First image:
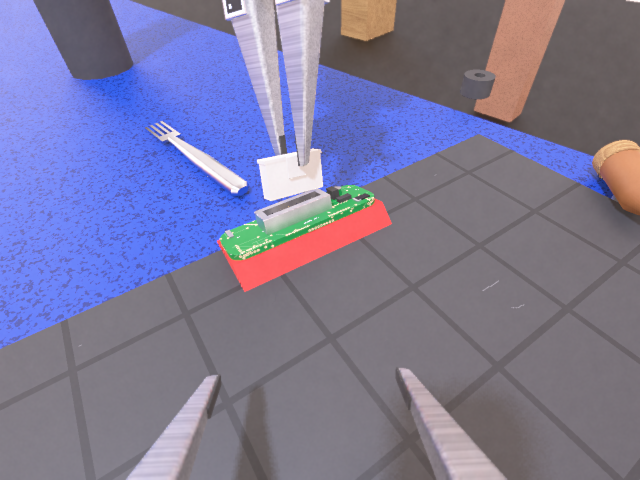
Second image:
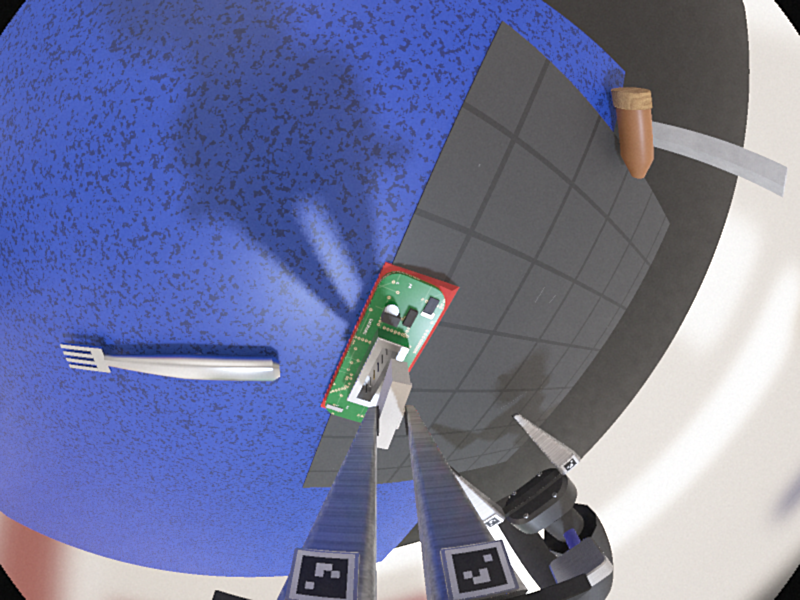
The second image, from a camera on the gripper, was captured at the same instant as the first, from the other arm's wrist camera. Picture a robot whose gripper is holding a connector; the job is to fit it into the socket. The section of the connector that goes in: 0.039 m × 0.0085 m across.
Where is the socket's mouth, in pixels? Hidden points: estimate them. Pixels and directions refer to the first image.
(292, 202)
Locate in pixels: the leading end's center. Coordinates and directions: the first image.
(294, 192)
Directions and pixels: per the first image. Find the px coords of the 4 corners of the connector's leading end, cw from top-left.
(264, 198), (315, 185), (323, 186), (270, 201)
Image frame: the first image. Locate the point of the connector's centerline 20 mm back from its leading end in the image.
(290, 161)
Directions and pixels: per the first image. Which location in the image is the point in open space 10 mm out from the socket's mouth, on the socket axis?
(288, 189)
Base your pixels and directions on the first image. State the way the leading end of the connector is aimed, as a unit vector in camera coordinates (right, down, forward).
[0.09, 0.92, 0.39]
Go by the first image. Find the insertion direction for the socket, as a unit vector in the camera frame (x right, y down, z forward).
[0.17, 0.84, 0.51]
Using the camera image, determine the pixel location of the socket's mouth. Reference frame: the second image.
(376, 376)
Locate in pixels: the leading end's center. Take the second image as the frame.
(388, 390)
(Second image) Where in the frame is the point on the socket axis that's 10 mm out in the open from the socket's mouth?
(376, 388)
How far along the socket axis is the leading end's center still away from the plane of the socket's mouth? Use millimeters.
9 mm
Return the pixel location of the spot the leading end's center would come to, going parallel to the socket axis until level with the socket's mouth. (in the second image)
(388, 379)
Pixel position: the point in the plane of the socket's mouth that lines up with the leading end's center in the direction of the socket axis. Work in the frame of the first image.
(297, 205)
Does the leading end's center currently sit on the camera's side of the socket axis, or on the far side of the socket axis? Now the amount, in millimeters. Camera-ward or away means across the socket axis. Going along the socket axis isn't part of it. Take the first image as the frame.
Camera's side, 6 mm
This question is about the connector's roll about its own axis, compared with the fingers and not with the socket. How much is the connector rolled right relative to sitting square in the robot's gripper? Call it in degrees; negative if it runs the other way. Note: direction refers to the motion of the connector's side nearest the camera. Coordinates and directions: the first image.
-17
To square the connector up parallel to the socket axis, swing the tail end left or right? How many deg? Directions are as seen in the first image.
Left, 6°
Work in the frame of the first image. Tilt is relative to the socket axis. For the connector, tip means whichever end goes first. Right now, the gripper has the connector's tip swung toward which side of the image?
Left
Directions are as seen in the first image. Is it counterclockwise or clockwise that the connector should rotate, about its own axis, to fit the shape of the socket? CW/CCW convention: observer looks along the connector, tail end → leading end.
Clockwise
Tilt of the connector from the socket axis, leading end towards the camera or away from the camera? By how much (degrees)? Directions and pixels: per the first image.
Towards, 7°
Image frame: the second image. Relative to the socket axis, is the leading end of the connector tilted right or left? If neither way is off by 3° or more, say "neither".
neither
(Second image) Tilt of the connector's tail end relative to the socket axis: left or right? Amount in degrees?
Left, 1°
